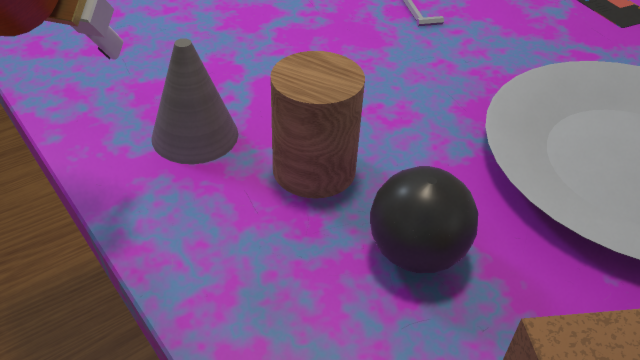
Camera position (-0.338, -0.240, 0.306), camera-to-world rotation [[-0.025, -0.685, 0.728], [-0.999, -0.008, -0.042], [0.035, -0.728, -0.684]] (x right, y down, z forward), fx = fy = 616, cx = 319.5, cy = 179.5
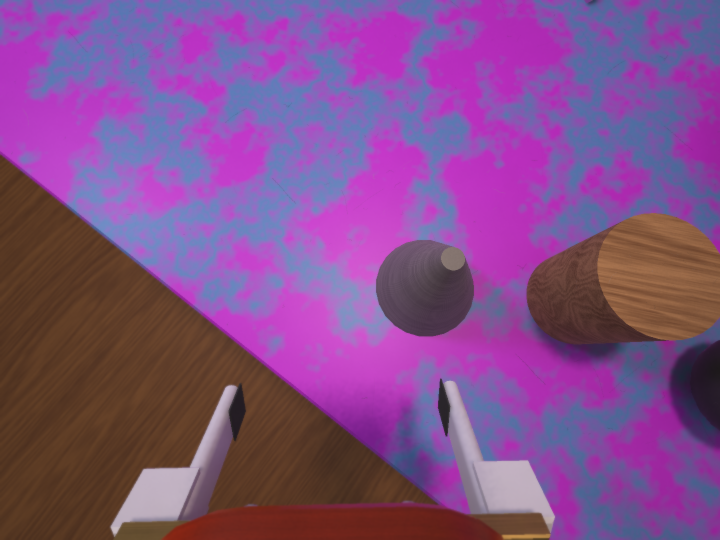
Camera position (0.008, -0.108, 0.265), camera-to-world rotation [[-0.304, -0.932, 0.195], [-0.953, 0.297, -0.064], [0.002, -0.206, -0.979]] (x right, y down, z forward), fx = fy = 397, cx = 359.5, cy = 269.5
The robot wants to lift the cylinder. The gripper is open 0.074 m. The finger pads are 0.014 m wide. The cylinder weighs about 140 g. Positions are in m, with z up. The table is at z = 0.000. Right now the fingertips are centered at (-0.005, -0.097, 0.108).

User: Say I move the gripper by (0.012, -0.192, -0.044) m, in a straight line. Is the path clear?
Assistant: No

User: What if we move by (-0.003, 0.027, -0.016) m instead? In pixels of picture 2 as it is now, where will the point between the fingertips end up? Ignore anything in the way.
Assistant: (281, 418)

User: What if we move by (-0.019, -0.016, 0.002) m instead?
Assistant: (397, 434)
